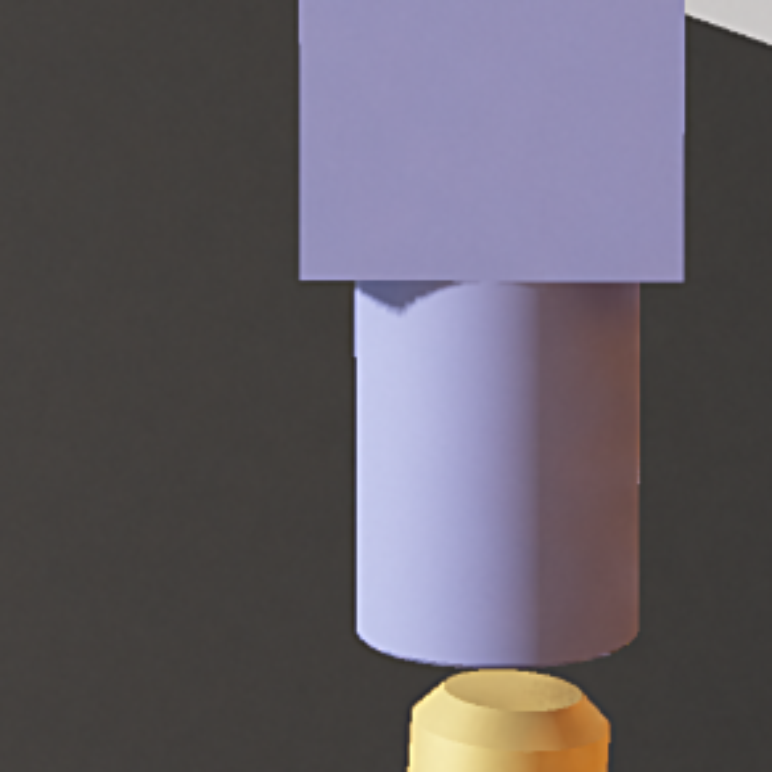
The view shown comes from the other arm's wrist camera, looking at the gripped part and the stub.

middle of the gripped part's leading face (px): x=497, y=631
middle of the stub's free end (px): x=512, y=689
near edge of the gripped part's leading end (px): x=494, y=670
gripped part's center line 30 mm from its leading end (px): x=497, y=178
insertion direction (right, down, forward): [-0.06, 1.00, 0.05]
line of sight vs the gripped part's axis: 75.4 degrees
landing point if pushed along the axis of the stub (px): x=493, y=700
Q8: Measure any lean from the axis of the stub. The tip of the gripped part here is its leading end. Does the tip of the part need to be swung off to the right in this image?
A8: No.
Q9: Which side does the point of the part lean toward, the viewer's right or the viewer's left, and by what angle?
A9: The viewer's right, 3.5°
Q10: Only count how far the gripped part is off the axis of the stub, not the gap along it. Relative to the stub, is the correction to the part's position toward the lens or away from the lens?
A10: Away from the lens
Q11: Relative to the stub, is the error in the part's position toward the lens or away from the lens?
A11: Toward the lens
